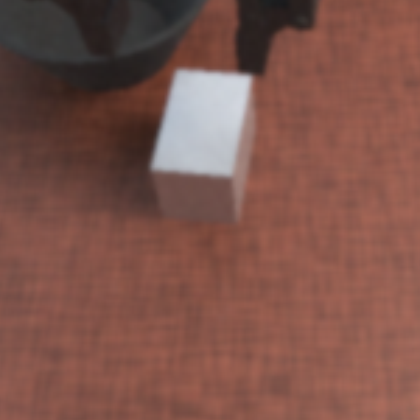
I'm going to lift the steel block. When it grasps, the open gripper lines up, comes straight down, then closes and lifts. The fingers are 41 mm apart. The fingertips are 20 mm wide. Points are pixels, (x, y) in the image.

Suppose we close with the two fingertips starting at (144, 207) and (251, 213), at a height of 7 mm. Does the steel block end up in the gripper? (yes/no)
yes
